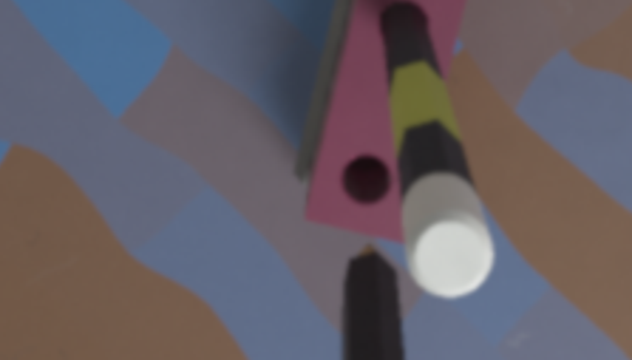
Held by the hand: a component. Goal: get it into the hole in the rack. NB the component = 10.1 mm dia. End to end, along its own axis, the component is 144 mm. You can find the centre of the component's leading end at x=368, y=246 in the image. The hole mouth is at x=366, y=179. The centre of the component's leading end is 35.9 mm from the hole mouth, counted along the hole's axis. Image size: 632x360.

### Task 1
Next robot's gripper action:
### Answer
It's lined up and straight, so guide it straight in.
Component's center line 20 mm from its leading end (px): x=370, y=292
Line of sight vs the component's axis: 22 degrees
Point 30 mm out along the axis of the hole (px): x=368, y=233
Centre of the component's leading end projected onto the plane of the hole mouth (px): x=366, y=179
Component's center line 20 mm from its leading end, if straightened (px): x=370, y=292
